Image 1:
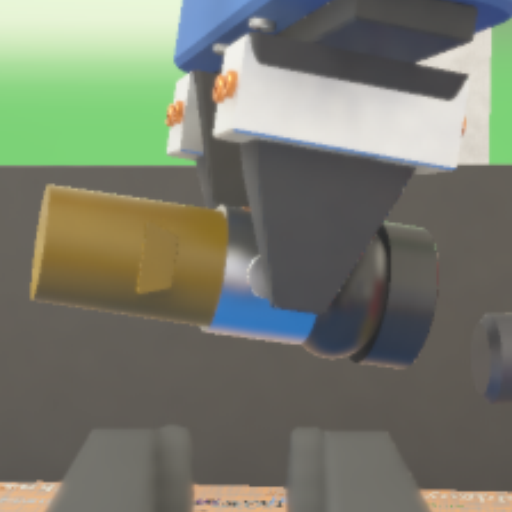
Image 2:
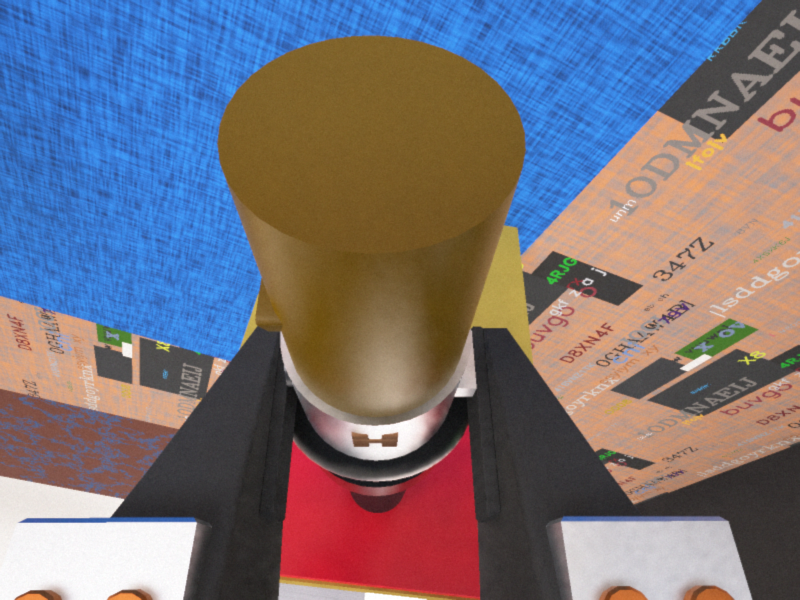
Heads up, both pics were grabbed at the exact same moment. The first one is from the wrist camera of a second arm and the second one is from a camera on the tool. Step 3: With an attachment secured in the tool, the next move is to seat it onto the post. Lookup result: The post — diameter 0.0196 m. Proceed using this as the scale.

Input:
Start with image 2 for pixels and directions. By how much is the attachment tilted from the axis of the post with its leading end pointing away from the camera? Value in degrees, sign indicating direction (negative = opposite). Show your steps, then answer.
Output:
Leading end at (377, 421)
50 mm back along its center line: (376, 304)
If it were straight, that would be at (422, 253)
The difference has a component of 56.8 px closer to the camera
At about 5.86 px/mm, that's 56.8 / 5.86 = 9.7 mm
Its tail end leans asin(9.7 / 50) = 11° that way, so its leading end points farther from the camera
So: 11
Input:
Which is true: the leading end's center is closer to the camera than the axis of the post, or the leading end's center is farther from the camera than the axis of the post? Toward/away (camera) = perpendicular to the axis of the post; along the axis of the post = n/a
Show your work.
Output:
Image 2: leading end at (377, 421), post at (404, 402)
Image 1: leading end at (411, 298), post at (480, 358)
Let g be the gap along the axis, d the offset away from image 2's camera, and s the offset to the right in image 2
s ≈ -4.6 mm
In image 2 it looks -5.5 mm out along the axis: 0.49 g + 0.87 d + 0.03 s = -5.5
In image 1 it looks 13.7 mm out along the axis: 0.96 g + 0.1 d + 0.26 s = 13.7
Solving: g = 17.2 mm, d = -15.8 mm
So: Closer
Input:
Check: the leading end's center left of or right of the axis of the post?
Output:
Left
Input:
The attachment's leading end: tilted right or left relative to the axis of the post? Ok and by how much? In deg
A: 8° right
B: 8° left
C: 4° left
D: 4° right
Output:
D
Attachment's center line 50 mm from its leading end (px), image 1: (176, 263)
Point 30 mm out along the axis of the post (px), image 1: (344, 363)
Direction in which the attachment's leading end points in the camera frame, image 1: [0.96, 0.13, 0.26]
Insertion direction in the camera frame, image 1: [0.99, -0.03, 0.13]
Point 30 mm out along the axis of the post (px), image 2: (427, 334)
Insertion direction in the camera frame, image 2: [-0.15, 0.63, 0.76]
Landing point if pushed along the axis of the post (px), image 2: (369, 453)
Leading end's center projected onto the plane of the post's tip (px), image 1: (491, 296)
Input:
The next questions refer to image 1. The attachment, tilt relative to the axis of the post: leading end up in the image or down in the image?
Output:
Down
